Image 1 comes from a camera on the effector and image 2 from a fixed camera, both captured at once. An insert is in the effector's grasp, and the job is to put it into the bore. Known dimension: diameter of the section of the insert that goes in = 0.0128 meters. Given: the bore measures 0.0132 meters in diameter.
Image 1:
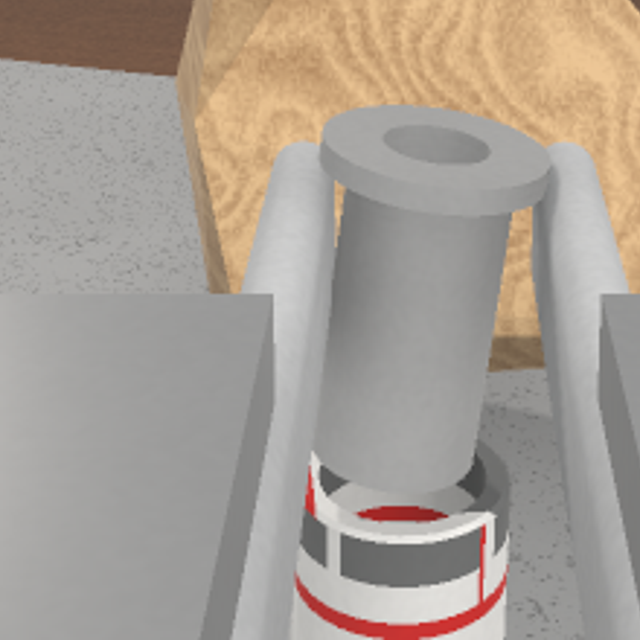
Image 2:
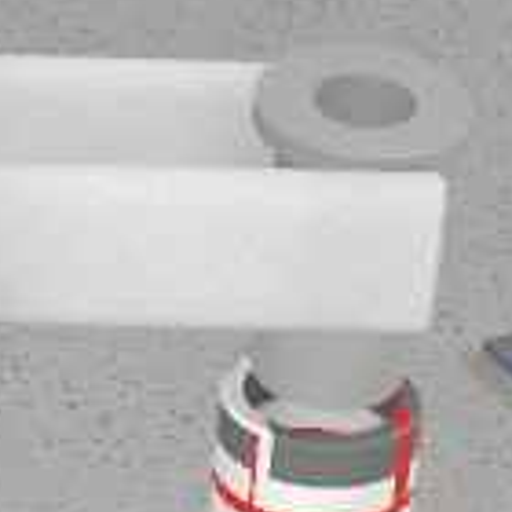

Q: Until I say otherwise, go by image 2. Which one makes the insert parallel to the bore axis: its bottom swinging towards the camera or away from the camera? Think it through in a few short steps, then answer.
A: If it were straight, the insert would be seen about 61° from end-on
It's seen about 55° from end-on
Its back end leans 61 - 55 = 6° towards the camera, so its bottom points away from the camera
=> towards
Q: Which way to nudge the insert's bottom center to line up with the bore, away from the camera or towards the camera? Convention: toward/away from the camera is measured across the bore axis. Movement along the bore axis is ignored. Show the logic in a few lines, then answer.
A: Image 2: bottom at (326, 365), bore at (321, 393)
Image 1: bottom at (392, 446), bore at (402, 473)
Let g be the gap along the axis, d the offset away from image 2's camera, and s the offset to the right in image 2
s ≈ 0.1 mm
In image 2 it looks 2.3 mm out along the axis: 0.87 g + 0.49 d = 2.3
In image 1 it looks -0.9 mm across the axis (right is positive): -0.99 d + 0.15 s = -0.9
Solving: g = 2.1 mm, d = 0.9 mm
=> towards
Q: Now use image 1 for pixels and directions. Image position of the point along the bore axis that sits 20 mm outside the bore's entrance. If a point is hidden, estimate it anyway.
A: (409, 237)
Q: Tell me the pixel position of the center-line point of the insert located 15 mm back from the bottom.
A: (418, 270)
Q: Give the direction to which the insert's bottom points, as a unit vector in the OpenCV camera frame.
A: [-0.14, 0.97, 0.21]
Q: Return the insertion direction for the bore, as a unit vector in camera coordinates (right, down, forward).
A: [-0.03, 0.97, 0.23]
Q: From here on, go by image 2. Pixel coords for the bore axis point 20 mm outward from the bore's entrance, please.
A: (344, 174)
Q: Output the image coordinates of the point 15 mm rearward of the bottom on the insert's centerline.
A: (348, 211)
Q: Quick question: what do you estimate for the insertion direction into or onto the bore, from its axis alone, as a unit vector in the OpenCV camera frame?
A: [-0.05, 0.81, 0.59]
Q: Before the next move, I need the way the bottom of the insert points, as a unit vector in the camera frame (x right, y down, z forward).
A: [-0.08, 0.74, 0.67]
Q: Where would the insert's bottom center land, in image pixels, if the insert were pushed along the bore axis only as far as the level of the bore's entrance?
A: (324, 388)
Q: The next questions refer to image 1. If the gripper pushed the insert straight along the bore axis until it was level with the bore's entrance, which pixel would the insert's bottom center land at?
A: (391, 471)
